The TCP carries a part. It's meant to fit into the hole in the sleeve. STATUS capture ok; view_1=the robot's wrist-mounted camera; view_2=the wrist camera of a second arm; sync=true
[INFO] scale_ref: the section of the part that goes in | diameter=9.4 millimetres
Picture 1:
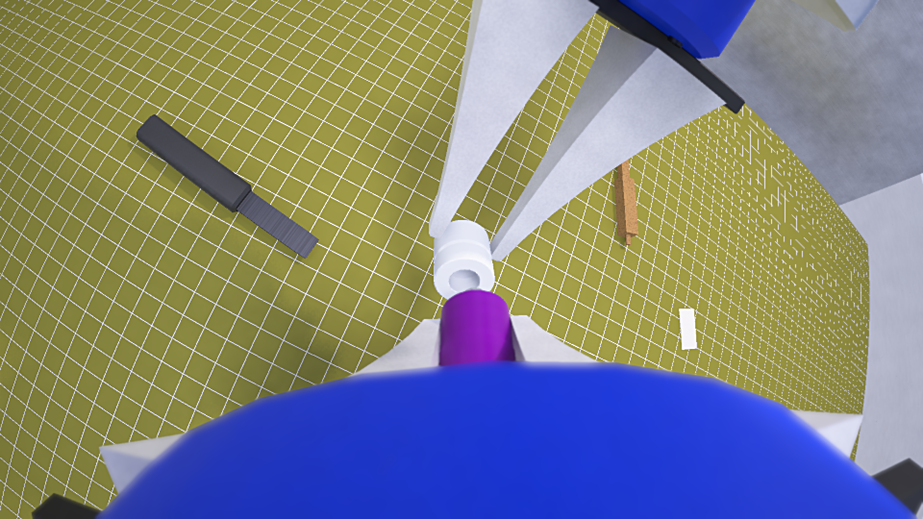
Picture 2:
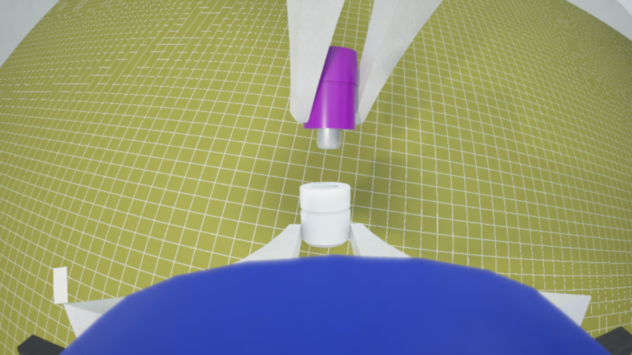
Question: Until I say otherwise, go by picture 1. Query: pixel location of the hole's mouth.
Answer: (464, 281)
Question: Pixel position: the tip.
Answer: (474, 296)
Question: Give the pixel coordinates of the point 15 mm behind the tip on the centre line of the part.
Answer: (476, 333)
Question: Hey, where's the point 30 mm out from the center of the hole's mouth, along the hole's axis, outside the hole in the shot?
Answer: (469, 349)
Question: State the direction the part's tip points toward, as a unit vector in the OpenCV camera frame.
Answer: [-0.01, -0.63, 0.78]
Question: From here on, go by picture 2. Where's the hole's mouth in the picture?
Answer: (325, 185)
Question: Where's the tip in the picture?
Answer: (329, 148)
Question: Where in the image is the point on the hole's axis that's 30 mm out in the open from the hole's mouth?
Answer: (323, 113)
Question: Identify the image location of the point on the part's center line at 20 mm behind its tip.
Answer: (329, 96)
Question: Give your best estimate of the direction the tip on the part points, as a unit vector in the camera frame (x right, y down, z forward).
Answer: [-0.01, 0.99, 0.13]
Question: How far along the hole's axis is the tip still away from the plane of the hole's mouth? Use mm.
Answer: 16 mm
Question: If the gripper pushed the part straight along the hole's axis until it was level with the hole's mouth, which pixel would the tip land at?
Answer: (329, 189)
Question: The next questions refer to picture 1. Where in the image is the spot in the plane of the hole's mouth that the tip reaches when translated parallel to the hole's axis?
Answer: (471, 263)
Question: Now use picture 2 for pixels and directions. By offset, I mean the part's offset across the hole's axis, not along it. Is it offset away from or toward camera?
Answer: Toward
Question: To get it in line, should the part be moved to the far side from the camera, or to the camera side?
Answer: To the far side from the camera, 8 mm.
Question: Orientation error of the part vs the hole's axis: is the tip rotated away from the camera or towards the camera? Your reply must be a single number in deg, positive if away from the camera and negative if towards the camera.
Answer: -1
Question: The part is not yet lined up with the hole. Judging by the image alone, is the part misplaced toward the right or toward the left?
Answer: Toward the right
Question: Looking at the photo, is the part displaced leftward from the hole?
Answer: No
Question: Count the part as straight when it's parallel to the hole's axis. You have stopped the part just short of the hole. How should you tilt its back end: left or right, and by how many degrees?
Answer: Left, 2°
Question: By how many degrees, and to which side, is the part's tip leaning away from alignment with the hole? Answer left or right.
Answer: 2 degrees, left
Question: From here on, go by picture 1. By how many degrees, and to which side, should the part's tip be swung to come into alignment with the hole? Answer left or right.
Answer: 2 degrees, left
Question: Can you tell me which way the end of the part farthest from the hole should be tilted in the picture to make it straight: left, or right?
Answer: Right
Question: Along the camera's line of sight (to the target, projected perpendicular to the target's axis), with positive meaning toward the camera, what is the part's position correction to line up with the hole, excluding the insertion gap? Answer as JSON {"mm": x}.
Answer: {"mm": -8}
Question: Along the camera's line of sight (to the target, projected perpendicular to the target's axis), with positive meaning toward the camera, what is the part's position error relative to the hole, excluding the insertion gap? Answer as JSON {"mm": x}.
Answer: {"mm": 8}
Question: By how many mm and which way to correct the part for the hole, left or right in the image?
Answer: 3 mm left
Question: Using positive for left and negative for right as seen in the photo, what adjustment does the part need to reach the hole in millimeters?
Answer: +3 mm
